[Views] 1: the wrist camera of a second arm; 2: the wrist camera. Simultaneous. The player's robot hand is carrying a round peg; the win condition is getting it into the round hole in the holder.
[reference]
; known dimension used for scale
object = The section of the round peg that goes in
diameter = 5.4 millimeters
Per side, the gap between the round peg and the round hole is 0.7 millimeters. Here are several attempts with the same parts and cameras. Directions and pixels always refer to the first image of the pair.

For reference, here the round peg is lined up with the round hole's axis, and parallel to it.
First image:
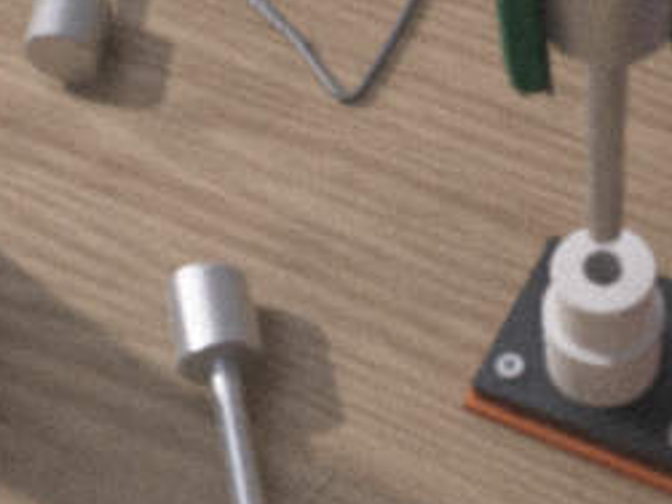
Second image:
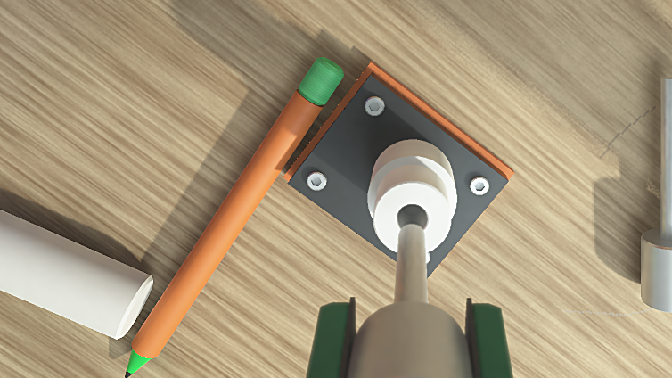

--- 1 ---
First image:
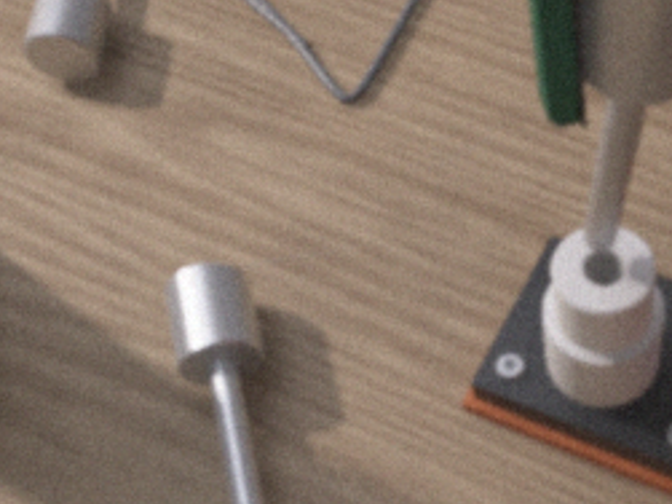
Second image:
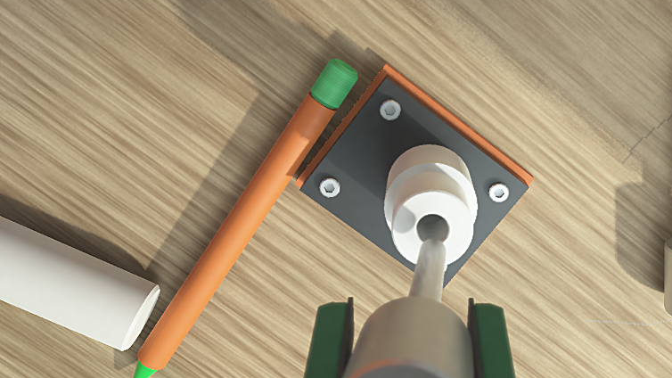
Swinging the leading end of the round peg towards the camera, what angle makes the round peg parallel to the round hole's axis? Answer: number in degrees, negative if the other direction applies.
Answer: +3
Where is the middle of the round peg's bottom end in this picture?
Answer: (599, 237)
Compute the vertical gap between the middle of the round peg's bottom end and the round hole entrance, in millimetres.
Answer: 4
